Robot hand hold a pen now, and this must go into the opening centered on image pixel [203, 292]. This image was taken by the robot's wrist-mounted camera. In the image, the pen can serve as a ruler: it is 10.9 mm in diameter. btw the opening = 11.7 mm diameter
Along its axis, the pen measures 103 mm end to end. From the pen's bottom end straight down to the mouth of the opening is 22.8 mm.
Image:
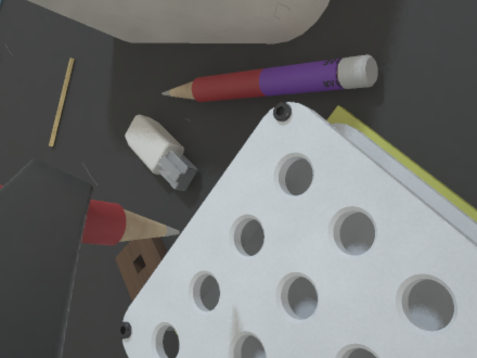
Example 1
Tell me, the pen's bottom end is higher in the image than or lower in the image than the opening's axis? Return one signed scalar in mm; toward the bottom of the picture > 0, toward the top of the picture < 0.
-17.2
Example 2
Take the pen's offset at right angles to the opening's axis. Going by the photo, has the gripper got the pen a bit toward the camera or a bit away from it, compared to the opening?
A bit toward the camera, 9.3 mm.
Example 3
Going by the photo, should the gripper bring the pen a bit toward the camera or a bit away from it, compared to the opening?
A bit away from the camera, 9.3 mm.
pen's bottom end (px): (178, 232)
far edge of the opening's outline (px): (190, 291)
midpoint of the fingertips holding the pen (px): (46, 208)
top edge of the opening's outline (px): (204, 273)
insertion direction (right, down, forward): [0.73, 0.20, 0.66]
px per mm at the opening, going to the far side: 2.3
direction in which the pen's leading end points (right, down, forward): [0.73, 0.20, 0.66]
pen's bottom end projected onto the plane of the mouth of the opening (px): (228, 238)
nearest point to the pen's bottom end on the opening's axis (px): (151, 291)
